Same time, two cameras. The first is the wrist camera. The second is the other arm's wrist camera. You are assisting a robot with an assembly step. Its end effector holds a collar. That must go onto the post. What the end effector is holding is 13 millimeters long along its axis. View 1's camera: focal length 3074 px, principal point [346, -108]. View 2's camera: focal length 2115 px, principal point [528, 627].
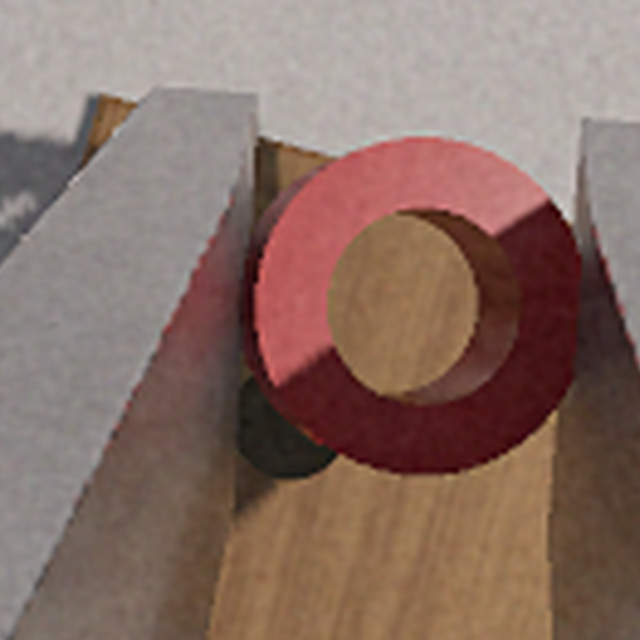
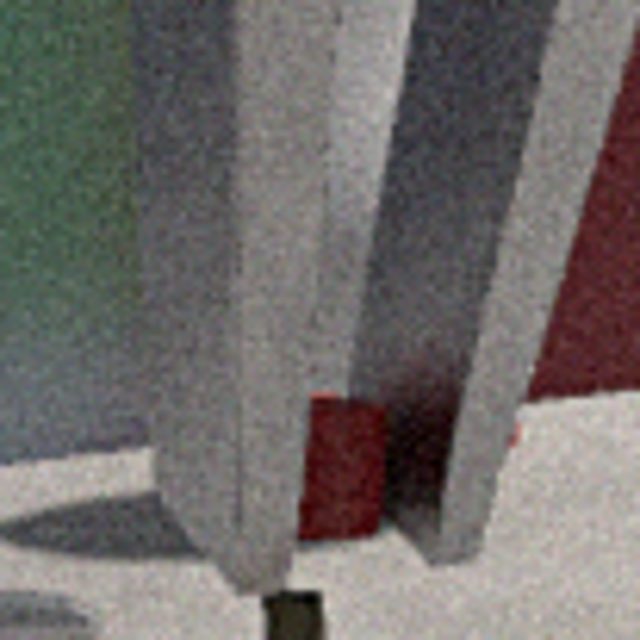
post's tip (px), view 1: [290, 420]
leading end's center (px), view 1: [388, 302]
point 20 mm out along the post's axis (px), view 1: [274, 435]
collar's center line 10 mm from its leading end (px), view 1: [414, 304]
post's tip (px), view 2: [292, 596]
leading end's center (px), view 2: [304, 528]
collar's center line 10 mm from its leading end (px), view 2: [311, 430]
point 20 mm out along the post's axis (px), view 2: [283, 394]
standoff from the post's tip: 5.2 mm
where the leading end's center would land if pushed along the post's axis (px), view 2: [306, 578]
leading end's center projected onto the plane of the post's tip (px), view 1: [389, 303]
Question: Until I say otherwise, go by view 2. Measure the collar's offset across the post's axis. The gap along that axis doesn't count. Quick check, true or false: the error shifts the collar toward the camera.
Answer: False
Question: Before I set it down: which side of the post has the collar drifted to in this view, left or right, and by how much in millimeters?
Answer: Right, 1.4 millimeters
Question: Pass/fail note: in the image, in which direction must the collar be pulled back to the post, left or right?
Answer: Left
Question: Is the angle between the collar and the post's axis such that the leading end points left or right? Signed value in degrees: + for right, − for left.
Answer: -7
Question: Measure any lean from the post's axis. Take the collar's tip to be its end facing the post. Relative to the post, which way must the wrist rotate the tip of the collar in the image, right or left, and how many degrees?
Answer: Right, 7 degrees
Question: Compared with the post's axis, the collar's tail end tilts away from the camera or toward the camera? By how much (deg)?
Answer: away, 3°
